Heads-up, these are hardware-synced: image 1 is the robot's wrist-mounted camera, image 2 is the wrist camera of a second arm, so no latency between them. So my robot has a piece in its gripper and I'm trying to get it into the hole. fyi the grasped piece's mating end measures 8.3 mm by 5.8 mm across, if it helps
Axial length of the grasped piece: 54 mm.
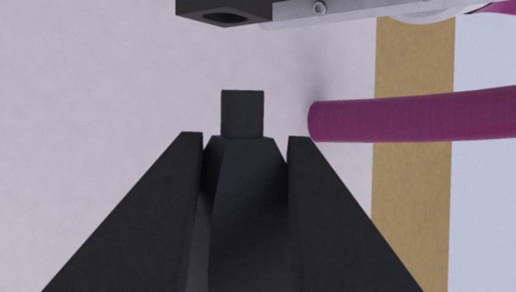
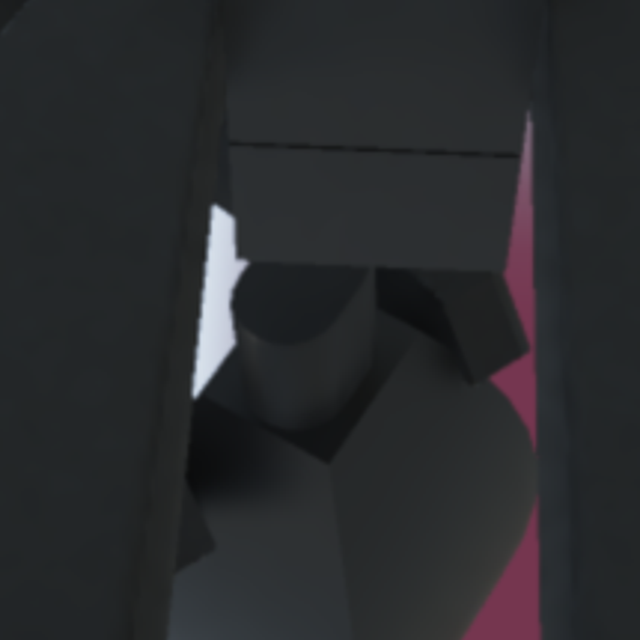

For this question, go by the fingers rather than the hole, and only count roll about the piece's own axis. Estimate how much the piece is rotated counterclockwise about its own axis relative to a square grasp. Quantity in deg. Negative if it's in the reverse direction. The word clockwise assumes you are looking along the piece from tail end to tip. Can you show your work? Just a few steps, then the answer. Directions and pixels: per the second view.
Across its tip, its midline runs from [255, 253] to [348, 302]
Square in the fingers, that would run from [272, 238] to [331, 318]
So it's rolled about 25° clockwise
Final answer: -25
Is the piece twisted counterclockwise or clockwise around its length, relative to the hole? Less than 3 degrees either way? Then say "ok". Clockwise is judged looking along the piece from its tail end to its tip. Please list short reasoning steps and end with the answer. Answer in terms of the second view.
Across its tip, its midline runs from [255, 253] to [348, 302]
Matched to the hole, that would run from [245, 276] to [357, 278]
So it's rolled about 30° counterclockwise
Final answer: Counterclockwise
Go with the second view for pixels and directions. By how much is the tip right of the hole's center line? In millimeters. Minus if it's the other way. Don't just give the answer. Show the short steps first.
Tip at [301, 277], hole at [376, 126]
Gap along the axis ≈ 13.3 mm
Pushed straight in, it lands at [300, 137]
Its miss has a component of 76.2 px left
Scale that way ≈ 22.21 px/mm
Offset = 76.2 / 22.21 = 3.4 mm
Final answer: -3.4
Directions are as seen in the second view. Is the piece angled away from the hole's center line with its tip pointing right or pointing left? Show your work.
Tip at [301, 277]
30 mm back along its center line: [329, 534]
If it were straight, that would be at [302, 513]
The difference has a component of 27.0 px right
At about 16.73 px/mm, that's 27.0 / 16.73 = 1.6 mm
Its tail end leans asin(1.6 / 30) = 3° that way, so its tip points left
Final answer: Left
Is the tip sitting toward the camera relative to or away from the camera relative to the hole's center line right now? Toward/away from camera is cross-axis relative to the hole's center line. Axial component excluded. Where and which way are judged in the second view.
Toward
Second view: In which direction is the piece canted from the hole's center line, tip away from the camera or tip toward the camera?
Away
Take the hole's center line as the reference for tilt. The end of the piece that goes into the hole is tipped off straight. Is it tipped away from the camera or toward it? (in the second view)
away
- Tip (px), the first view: [242, 89]
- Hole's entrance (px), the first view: [225, 18]
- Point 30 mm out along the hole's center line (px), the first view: [226, 178]
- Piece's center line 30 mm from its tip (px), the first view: [240, 247]
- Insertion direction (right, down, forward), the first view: [0.00, -1.00, -0.05]
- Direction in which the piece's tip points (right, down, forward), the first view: [0.02, -0.99, -0.12]
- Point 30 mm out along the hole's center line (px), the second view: [364, 410]
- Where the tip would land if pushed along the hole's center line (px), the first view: [242, 16]
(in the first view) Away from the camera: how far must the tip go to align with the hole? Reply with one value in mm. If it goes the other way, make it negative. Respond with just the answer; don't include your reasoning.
1.5
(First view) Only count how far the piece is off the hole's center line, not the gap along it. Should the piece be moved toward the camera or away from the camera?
away from the camera
